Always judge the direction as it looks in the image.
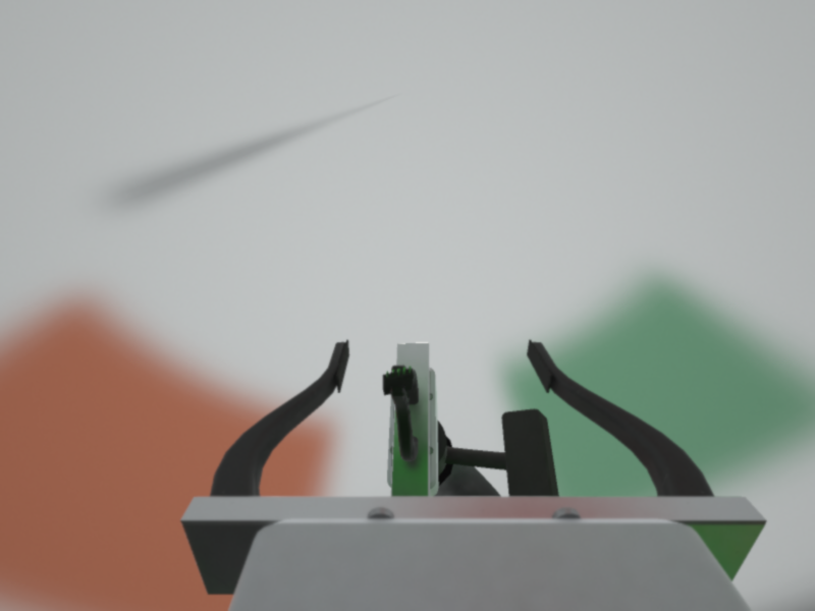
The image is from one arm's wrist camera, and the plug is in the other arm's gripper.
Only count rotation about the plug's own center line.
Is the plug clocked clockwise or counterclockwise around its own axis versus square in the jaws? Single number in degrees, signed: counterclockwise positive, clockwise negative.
16
